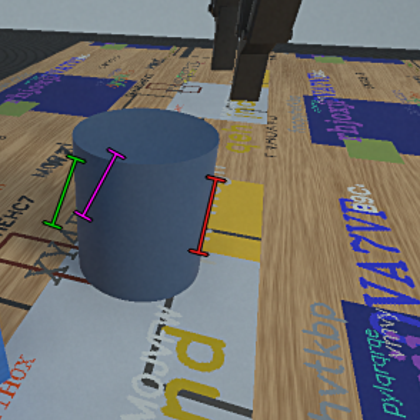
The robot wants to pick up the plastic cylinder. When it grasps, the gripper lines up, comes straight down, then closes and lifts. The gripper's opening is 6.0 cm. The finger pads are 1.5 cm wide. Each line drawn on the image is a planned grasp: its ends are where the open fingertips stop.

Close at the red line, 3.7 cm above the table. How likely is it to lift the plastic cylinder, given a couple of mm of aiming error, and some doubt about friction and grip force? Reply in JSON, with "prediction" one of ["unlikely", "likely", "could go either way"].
{"prediction": "unlikely"}
